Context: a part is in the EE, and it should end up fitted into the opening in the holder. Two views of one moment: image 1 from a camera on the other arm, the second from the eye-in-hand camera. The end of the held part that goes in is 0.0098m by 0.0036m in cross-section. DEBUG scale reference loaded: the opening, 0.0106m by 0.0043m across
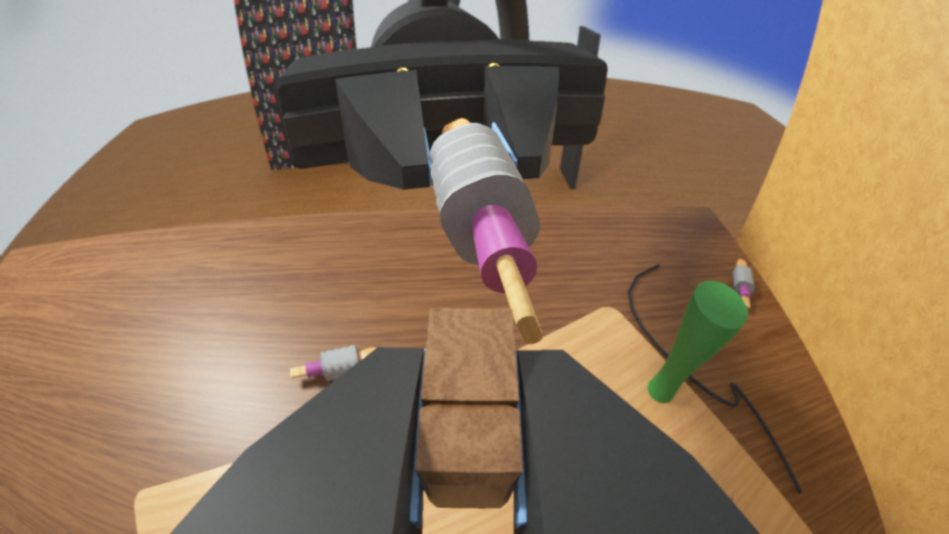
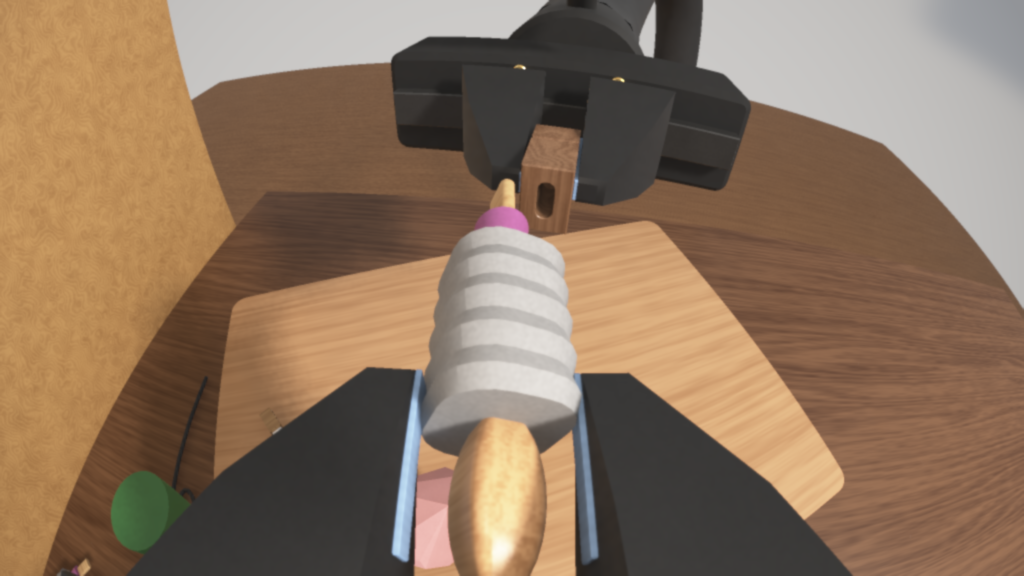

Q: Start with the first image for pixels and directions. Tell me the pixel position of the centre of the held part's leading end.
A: (530, 330)

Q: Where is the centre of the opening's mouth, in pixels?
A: (470, 341)

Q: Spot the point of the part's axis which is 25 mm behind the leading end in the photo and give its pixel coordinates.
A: (498, 240)

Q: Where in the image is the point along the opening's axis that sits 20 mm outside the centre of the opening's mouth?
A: (471, 263)

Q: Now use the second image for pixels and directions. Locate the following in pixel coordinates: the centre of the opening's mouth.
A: (544, 201)

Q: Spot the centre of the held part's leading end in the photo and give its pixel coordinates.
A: (502, 194)

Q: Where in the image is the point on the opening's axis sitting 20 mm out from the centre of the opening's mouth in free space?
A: (533, 250)

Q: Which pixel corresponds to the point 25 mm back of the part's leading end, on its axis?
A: (500, 260)

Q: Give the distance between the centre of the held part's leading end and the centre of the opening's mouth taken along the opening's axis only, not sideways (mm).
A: 2 mm

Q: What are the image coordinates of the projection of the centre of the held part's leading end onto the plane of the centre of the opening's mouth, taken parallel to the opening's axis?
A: (503, 191)

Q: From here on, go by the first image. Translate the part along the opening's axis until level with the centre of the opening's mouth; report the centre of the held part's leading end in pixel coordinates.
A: (531, 338)

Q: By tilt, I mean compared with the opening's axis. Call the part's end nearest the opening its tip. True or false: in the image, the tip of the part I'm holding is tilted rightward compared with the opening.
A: True

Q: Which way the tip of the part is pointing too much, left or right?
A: It points too much to the right.

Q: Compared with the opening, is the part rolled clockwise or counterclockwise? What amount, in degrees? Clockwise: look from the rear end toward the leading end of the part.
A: clockwise, 22°

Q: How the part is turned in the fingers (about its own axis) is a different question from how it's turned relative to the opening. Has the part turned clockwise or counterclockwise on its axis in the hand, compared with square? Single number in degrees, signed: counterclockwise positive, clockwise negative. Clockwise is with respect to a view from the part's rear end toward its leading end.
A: -22
